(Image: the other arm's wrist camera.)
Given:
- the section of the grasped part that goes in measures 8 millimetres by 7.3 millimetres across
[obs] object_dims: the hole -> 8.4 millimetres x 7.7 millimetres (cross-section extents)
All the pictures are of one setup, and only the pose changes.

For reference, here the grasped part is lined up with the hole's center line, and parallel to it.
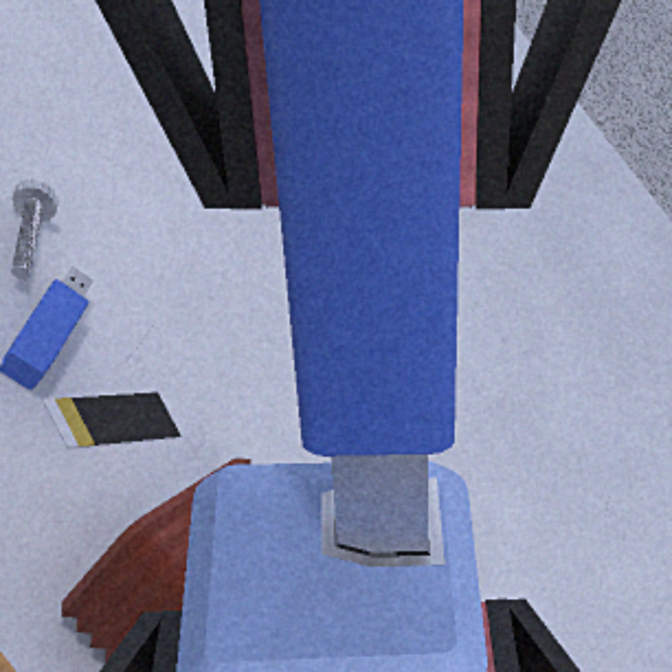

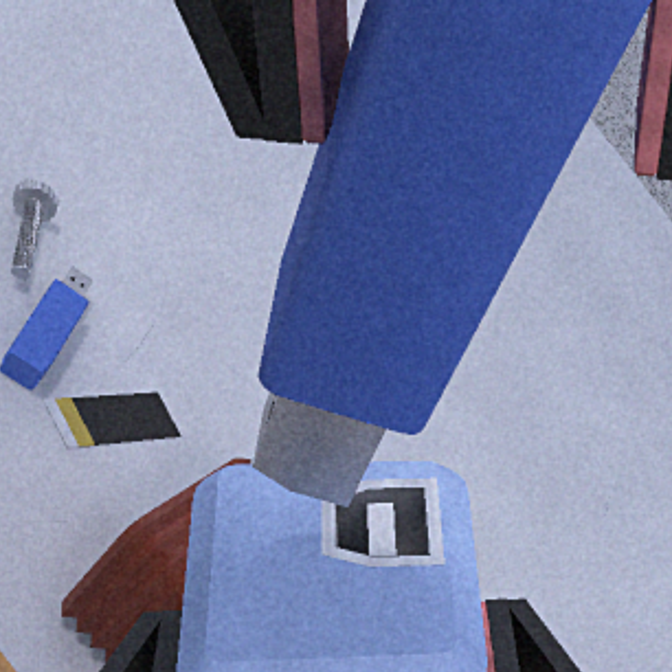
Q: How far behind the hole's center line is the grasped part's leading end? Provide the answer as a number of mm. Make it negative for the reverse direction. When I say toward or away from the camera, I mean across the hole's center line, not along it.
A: -3.8
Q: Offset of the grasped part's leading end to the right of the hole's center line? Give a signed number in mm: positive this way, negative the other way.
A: -5.5
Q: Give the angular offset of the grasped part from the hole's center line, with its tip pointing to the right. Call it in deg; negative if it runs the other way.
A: -18
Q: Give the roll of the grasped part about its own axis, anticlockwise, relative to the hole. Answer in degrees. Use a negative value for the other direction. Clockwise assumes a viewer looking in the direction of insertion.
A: -6
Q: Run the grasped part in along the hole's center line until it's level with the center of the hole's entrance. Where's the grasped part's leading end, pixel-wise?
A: (315, 557)
